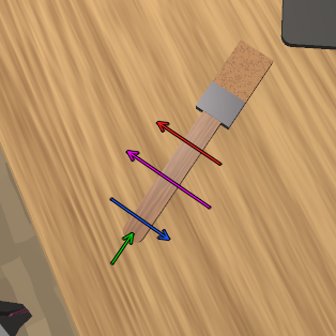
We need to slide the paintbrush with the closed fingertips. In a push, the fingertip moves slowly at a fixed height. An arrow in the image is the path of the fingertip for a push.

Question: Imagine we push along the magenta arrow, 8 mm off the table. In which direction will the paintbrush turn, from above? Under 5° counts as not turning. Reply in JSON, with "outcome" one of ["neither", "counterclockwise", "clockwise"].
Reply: {"outcome": "clockwise"}
